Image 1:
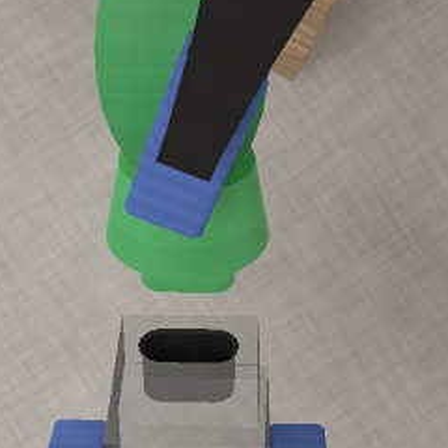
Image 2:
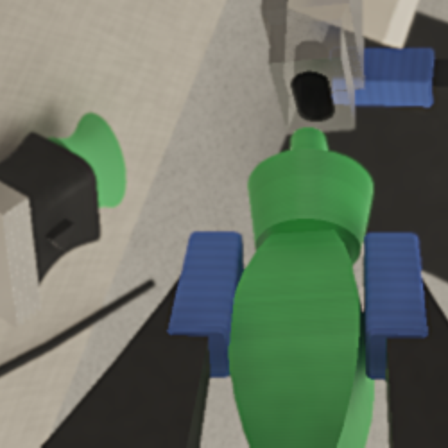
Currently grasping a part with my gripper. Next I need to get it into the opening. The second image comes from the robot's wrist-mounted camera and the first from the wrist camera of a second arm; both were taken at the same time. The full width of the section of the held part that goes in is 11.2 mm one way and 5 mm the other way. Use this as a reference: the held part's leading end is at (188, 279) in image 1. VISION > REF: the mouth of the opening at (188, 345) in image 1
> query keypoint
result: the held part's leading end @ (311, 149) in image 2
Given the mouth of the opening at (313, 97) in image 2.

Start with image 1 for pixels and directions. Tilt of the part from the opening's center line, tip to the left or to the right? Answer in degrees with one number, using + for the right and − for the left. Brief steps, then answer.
Tip at (188, 279)
30 mm back along its center line: (186, 46)
If it were straight, that would be at (185, 47)
The difference has a component of 0.2 px to the right
At about 9.84 px/mm, that's 0.2 / 9.84 = 0.0 mm
Its rear end leans asin(0.0 / 30) = 0° that way
So: 0

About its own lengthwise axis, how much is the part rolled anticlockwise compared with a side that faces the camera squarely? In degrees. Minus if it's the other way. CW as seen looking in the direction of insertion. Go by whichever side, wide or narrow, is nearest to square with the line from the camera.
-3

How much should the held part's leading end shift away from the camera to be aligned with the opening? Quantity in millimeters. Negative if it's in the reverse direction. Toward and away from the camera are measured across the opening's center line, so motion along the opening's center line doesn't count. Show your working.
Image 1: tip at (188, 279), opening at (188, 345)
Image 2: tip at (311, 149), opening at (313, 97)
Let g be the gap along the axis, d the offset away from image 1's camera, and s the offset to the right in image 1
s ≈ 0.0 mm
In image 1 it looks 7.5 mm out along the axis: 0.74 g + 0.67 d = 7.5
In image 2 it looks 0.0 mm across the axis (right is positive): -0.97 d - 0.22 s = 0.0
Solving: g = 10.1 mm, d = 0.0 mm
So: 0.0

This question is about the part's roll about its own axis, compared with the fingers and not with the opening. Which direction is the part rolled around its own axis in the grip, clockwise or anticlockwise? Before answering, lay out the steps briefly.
Across its tip, its midline runs from (143, 279) to (233, 280)
Square in the fingers, that would run from (144, 275) to (232, 284)
So it's rolled about 8° anticlockwise
So: anticlockwise

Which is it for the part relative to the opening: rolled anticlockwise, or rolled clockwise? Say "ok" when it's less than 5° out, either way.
ok
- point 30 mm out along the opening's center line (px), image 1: (186, 133)
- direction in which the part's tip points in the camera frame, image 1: [-0.01, 0.85, 0.52]
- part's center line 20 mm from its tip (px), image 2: (307, 270)
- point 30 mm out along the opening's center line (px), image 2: (308, 269)
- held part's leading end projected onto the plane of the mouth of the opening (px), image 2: (312, 97)
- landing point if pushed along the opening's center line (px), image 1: (189, 345)
